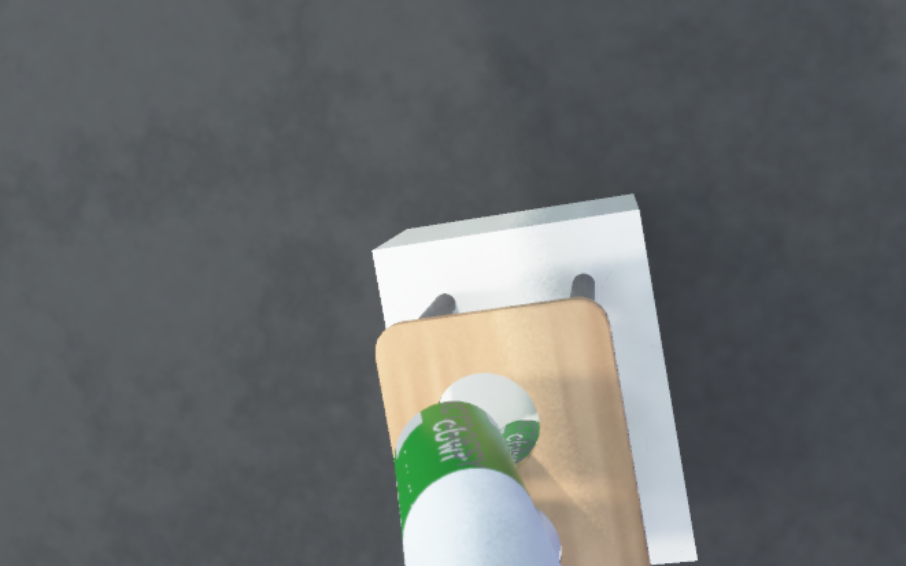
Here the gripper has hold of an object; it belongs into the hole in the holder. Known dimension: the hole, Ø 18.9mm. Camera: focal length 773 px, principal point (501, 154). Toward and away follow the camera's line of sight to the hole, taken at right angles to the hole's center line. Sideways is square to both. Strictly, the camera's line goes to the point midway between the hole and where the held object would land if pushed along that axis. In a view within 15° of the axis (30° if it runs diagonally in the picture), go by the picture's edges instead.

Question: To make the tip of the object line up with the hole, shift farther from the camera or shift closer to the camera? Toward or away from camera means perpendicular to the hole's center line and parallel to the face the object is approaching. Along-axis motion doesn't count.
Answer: closer
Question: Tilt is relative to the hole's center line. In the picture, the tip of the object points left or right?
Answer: left
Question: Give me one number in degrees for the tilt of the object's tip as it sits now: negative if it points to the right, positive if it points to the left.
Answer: +17°
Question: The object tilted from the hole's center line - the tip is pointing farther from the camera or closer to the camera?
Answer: farther
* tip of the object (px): (449, 454)
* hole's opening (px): (486, 425)
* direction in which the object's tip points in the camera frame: [-0.18, -0.05, 0.98]
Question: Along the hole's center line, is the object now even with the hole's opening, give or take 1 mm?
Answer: no
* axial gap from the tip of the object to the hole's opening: 10 mm
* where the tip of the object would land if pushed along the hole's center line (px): (460, 430)
